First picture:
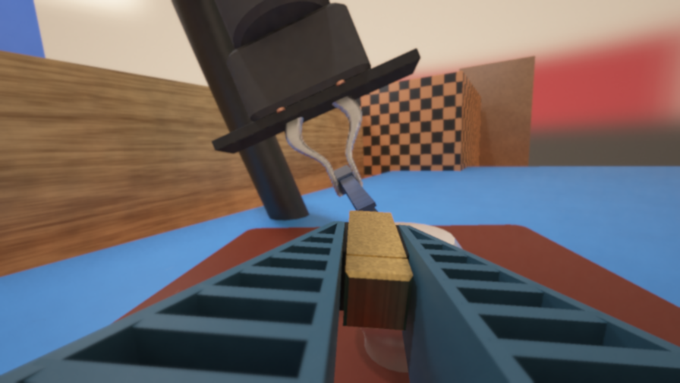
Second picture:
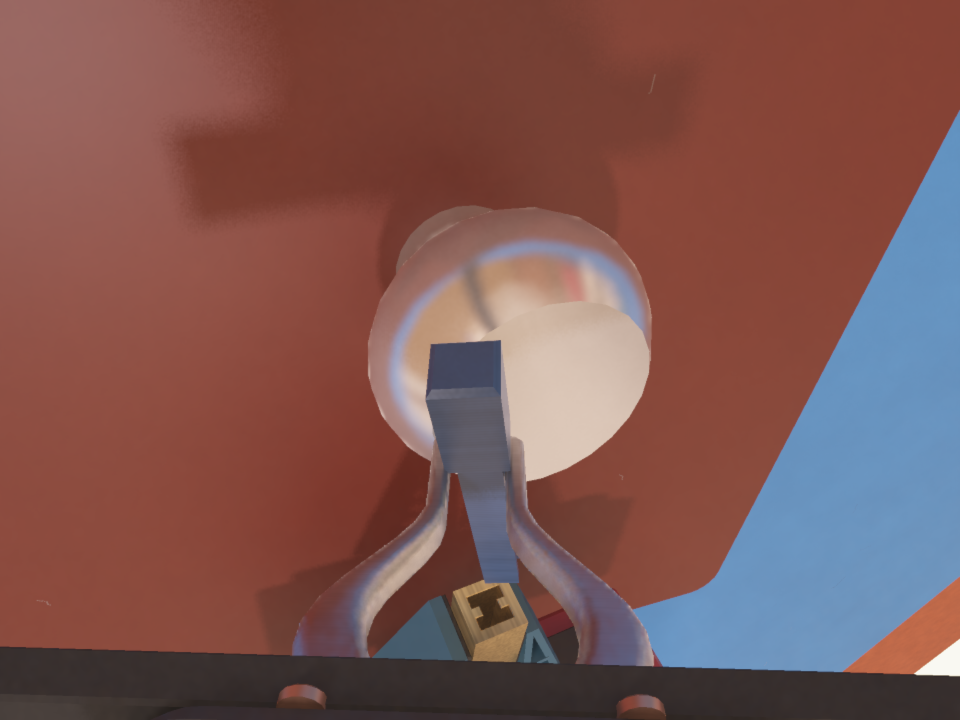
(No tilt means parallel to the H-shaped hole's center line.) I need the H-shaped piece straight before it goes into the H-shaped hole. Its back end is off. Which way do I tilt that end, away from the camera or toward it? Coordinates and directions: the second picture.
Away from the camera.
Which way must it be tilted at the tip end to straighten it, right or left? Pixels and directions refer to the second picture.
left
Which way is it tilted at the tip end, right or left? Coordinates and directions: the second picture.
right
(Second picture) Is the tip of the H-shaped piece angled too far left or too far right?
Too far right
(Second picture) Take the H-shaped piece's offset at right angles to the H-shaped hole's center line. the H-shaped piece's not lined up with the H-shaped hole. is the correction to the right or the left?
to the left
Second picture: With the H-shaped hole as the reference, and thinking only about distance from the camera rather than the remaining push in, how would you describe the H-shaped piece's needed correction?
Closer to the camera
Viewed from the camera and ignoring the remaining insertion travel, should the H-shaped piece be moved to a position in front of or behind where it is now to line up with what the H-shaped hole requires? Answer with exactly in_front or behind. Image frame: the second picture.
in_front
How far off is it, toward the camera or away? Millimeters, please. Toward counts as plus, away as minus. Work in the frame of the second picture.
-1.3 mm
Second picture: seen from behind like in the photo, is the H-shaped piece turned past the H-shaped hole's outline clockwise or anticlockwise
clockwise
